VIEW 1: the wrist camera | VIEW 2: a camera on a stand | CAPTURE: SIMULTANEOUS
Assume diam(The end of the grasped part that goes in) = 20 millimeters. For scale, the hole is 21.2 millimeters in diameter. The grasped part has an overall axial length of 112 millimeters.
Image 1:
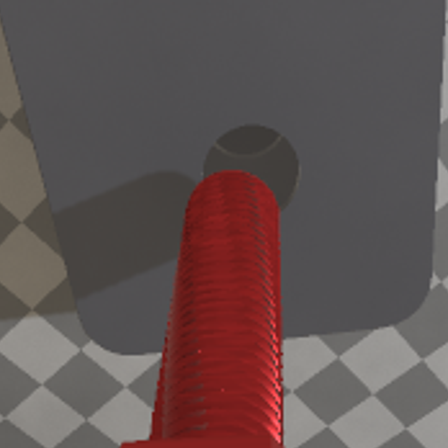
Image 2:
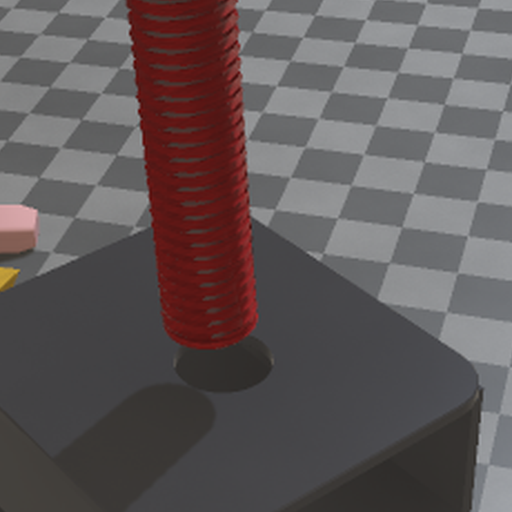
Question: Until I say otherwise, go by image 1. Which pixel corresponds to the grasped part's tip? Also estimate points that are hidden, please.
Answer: (232, 215)

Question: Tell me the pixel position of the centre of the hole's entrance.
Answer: (251, 175)

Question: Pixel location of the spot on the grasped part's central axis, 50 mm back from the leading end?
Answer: (223, 344)

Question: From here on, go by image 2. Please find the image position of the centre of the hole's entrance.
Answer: (223, 361)

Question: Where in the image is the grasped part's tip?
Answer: (210, 321)

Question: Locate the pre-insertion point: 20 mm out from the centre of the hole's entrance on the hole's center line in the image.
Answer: (221, 284)

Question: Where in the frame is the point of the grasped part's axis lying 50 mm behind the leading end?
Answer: (191, 110)

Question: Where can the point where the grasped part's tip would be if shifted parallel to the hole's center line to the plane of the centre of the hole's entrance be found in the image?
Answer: (211, 374)

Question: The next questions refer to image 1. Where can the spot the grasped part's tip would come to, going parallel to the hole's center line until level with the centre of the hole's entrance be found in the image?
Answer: (230, 187)

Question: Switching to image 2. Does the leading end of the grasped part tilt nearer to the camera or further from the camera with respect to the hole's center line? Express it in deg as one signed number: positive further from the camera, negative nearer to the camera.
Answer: 1

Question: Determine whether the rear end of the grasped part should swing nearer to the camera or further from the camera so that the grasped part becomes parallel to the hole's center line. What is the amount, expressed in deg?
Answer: Further, 1°

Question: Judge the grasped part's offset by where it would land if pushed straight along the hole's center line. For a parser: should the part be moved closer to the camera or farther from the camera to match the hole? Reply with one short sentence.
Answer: It should be moved farther from the camera.

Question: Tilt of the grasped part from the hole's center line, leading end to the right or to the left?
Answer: Right
